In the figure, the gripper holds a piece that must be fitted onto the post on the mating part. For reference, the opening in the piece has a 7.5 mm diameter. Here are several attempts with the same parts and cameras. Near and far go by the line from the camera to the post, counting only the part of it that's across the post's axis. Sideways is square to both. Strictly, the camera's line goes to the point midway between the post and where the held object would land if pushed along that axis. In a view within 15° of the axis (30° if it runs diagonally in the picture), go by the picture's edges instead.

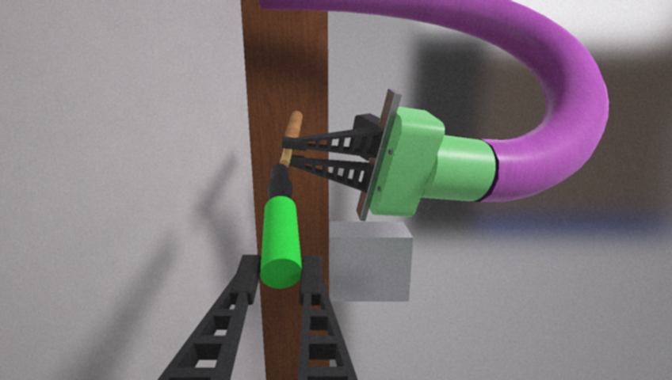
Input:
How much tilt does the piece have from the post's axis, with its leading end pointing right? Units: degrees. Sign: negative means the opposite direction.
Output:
-7.1

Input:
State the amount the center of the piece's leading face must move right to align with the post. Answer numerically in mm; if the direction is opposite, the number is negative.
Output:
1.7

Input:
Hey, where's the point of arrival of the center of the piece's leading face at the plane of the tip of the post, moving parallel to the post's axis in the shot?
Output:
(283, 156)

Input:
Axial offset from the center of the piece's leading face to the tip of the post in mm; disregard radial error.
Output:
22.6 mm

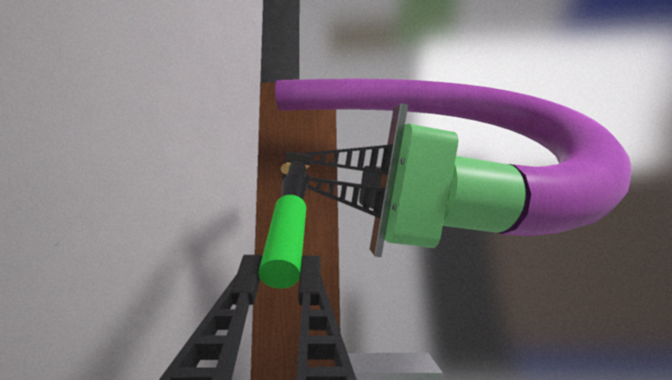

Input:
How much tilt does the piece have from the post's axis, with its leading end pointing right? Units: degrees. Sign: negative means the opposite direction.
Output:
-1.7

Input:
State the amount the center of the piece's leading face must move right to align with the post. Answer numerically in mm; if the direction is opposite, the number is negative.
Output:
-7.9

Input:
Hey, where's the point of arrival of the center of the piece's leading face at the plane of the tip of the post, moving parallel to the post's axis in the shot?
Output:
(298, 168)

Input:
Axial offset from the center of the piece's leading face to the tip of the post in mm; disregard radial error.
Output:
Can't tell exactly from nearly end-on: roughly 0 to 7 mm. A look from the side would help.

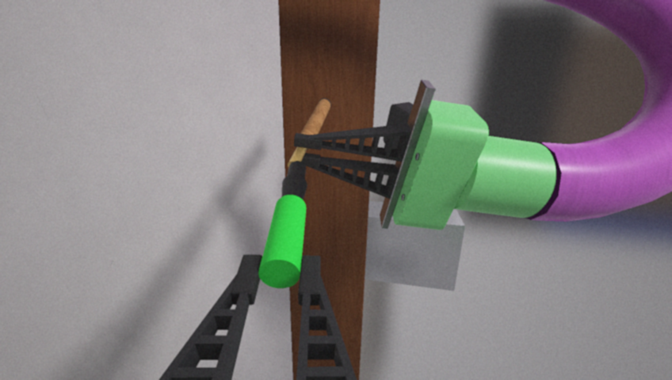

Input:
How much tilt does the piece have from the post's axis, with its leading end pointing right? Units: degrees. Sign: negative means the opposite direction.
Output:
-7.2

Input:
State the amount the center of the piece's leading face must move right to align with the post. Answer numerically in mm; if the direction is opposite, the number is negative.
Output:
-3.5

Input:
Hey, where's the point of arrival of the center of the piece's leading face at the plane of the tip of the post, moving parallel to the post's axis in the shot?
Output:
(298, 167)

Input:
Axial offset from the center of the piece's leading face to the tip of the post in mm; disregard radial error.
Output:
1.2 mm

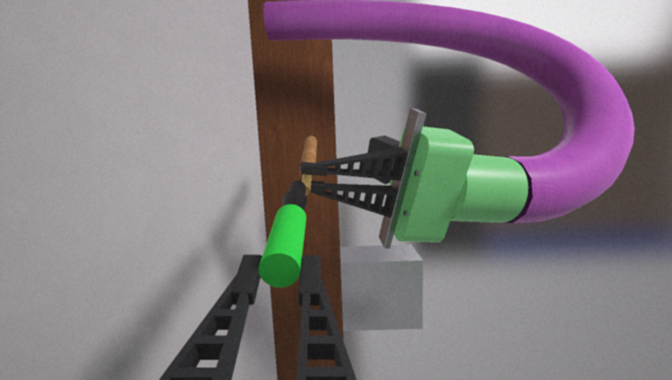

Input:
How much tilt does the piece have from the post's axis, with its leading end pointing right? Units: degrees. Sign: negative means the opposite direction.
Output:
0.8

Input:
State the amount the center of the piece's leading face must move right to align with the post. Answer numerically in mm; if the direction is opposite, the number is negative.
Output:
5.3

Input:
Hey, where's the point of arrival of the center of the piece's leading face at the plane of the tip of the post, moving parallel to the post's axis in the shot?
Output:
(297, 187)

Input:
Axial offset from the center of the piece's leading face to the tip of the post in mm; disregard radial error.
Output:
0.6 mm

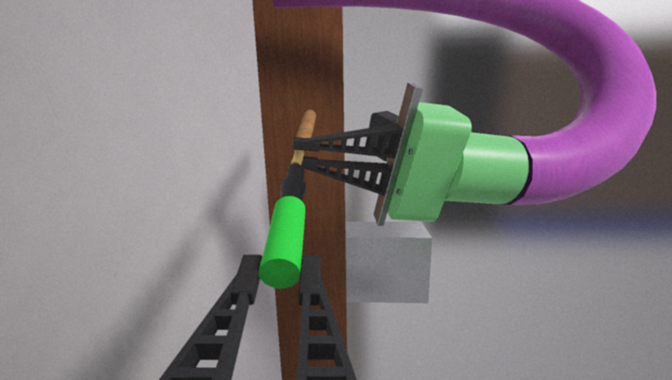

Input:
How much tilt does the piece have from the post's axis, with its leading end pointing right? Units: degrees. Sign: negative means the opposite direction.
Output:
-2.7

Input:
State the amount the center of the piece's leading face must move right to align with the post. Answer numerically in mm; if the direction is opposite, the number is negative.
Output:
-1.2

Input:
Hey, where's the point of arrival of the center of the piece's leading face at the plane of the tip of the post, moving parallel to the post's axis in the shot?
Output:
(297, 166)

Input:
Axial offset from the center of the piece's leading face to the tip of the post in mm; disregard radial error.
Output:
7.4 mm
